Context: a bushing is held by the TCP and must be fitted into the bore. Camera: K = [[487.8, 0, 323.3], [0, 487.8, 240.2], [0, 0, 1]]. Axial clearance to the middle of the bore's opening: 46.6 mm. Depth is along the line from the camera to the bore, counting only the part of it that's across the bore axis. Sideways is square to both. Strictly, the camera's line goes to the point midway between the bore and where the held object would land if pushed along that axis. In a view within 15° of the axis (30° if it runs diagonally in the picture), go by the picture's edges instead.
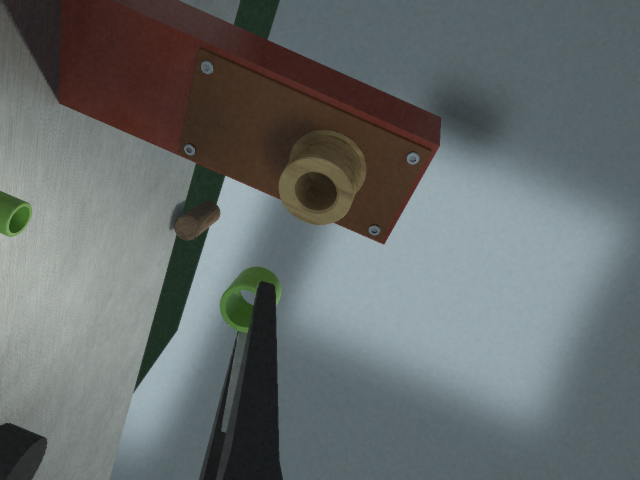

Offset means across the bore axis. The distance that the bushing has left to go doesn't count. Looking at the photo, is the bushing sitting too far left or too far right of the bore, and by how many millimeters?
Too far left, 3.1 mm

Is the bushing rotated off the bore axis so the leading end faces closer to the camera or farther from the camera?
farther

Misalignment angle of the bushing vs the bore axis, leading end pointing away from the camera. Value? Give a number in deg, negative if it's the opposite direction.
+20.0

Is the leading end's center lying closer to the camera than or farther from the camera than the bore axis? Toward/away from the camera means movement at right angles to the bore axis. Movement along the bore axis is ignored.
farther

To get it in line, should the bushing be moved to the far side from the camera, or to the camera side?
To the camera side, 15.9 mm.
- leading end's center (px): (257, 289)
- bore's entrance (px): (315, 192)
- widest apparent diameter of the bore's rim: 44 px
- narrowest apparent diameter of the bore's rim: 37 px
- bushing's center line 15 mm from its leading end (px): (246, 306)
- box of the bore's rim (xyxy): [294, 173, 336, 211]
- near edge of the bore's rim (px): (323, 175)
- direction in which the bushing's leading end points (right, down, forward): [0.10, -0.25, 0.96]
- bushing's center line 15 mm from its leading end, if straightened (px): (242, 319)
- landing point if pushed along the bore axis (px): (293, 218)
